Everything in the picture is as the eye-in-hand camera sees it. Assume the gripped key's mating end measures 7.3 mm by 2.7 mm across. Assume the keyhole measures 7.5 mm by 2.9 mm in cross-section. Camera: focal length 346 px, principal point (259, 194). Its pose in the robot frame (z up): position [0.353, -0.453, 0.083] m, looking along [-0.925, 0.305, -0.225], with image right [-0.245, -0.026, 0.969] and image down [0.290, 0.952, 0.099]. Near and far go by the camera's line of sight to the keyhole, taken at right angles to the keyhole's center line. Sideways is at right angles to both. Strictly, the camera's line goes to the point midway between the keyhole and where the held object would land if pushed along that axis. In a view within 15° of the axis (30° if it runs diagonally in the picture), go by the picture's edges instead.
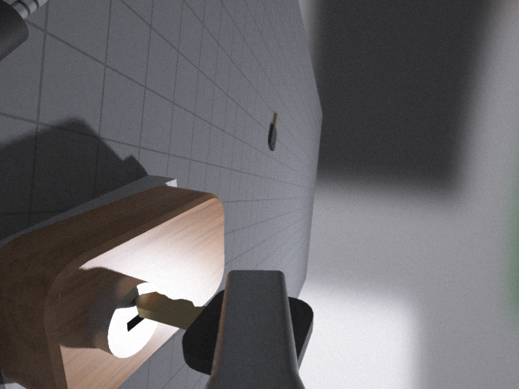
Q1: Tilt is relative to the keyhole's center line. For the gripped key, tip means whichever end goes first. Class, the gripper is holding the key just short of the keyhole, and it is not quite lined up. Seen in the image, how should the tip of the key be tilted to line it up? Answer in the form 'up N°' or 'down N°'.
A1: up 4°
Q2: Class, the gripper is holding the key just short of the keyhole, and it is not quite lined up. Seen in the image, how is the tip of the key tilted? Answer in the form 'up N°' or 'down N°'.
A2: down 4°
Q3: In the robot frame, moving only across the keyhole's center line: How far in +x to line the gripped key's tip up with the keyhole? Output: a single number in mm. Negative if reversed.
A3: 1
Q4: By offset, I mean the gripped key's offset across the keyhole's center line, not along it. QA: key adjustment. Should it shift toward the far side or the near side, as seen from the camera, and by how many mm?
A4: Far side, 3 mm
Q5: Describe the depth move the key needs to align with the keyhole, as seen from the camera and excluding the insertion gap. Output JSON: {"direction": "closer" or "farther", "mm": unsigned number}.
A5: {"direction": "farther", "mm": 3}
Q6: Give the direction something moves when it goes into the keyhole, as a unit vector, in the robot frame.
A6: [-0.19, 0.00, -0.98]
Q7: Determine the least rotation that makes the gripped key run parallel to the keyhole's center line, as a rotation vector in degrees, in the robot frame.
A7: [-2, 4, 0]
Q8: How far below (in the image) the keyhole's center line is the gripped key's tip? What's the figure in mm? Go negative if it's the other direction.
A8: -4
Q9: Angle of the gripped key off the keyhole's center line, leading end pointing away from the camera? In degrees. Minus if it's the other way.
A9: -1
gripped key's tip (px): (138, 300)
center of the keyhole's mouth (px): (137, 319)
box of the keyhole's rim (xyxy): [126, 306, 148, 332]
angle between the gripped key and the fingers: 68°
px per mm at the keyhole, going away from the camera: 2.3
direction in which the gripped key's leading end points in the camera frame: [-0.93, -0.11, 0.35]
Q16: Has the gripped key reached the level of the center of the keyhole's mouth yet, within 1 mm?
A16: yes
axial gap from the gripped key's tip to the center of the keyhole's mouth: 0 mm
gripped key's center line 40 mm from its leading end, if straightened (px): (283, 352)
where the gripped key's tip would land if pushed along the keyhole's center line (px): (137, 300)
